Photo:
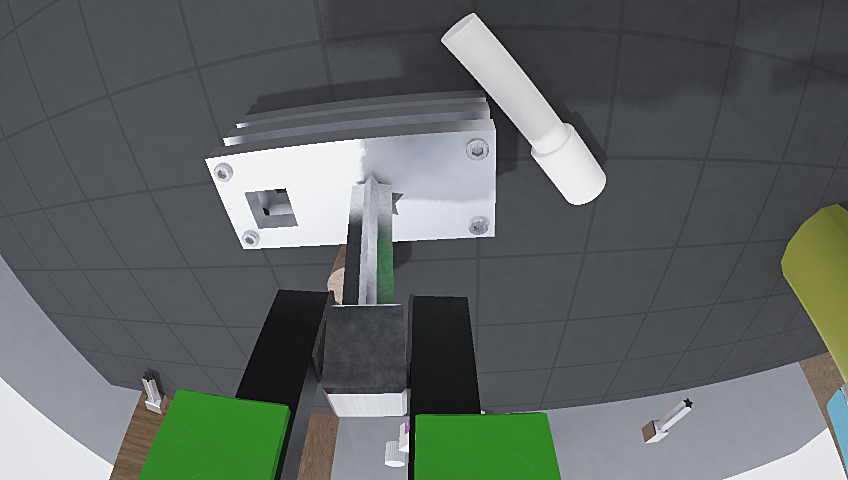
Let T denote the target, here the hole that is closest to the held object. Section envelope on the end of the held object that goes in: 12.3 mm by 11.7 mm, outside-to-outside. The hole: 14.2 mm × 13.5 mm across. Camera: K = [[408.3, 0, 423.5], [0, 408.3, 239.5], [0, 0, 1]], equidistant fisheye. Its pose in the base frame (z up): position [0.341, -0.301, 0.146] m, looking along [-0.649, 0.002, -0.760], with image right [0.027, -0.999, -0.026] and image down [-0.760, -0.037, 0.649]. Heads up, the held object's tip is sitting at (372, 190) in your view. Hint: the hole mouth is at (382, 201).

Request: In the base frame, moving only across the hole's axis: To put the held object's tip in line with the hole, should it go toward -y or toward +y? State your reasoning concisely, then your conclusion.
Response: Move to the right ≈ 3.9 mm, along [-0.21, -0.98, 0.00]
Move further from the camera ≈ 4.0 mm, along [-0.98, 0.21, 0.00]
y: 3.9 × -0.98 + 4.0 × 0.21 = -3.0 mm
Final answer: -y
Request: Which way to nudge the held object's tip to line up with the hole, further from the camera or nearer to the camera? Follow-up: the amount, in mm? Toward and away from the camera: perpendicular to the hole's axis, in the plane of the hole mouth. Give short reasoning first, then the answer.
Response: Tip at (372, 190), hole at (382, 201)
Gap along the axis ≈ 1.1 mm
Pushed straight in, it lands at (372, 188)
Its miss has a component of 10.3 px nearer to the camera
Scale that way ≈ 2.61 px/mm
Offset = 10.3 / 2.61 = 3.9 mm
Final answer: Further, 3.9 mm
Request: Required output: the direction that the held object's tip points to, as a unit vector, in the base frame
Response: [0.12, 0.09, -0.99]
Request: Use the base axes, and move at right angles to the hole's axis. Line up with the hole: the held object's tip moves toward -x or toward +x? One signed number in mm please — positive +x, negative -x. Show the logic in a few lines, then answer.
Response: Move to the right ≈ 3.9 mm, along [-0.21, -0.98, 0.00]
Move further from the camera ≈ 4.0 mm, along [-0.98, 0.21, 0.00]
x: 3.9 × -0.21 + 4.0 × -0.98 = -4.7 mm
Final answer: -4.7
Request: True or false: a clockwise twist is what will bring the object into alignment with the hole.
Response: False
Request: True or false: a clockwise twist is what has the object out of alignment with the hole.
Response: True
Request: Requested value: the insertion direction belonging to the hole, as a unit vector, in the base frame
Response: [0.00, 0.00, -1.00]
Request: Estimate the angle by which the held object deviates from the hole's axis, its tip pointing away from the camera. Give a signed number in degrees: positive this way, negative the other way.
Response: -6
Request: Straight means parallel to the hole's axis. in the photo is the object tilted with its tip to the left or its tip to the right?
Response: left
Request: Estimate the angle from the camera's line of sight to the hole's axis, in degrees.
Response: 36°
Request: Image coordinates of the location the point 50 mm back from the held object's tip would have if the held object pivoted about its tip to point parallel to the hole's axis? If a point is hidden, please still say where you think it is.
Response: (344, 319)
